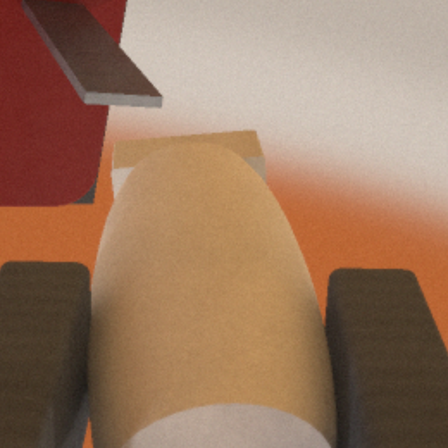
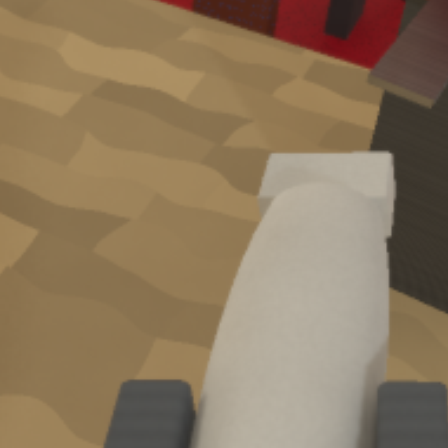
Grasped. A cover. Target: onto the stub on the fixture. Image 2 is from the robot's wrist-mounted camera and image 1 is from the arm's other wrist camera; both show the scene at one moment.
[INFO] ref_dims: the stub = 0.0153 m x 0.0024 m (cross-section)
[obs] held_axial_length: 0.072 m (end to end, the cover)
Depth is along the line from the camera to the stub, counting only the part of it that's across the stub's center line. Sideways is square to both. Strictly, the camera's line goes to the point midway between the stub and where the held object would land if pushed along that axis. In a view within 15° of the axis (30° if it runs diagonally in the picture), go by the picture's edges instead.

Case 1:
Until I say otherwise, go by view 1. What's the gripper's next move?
Tilt the cover's tail end 17 deg right and 6 deg down in the image, pivoting on its leading end. Twist it 15 deg clockwise, as seen from its tail end. Move the cover 1.8 mm left and 0.8 mm down in the image. Then slide it straight on.
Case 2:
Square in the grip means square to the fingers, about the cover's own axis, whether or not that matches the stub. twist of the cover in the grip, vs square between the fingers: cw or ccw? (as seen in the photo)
ccw
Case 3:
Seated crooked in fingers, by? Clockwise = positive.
-5°
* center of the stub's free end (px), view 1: (124, 100)
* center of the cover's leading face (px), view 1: (187, 163)
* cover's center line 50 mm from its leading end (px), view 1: (206, 337)
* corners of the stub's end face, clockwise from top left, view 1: (86, 91), (163, 96), (161, 108), (84, 103)
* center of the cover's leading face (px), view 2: (333, 171)
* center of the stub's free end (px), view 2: (399, 91)
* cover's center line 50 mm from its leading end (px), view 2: (289, 416)
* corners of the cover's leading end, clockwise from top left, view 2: (269, 152), (392, 151), (395, 191), (276, 191)
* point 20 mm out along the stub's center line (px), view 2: (363, 141)
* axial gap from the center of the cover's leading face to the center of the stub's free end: 30.1 mm
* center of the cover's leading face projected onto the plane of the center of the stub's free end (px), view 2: (391, 93)
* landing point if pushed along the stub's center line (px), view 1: (133, 94)
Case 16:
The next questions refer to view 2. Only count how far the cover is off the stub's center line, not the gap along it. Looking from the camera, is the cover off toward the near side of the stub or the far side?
Far side
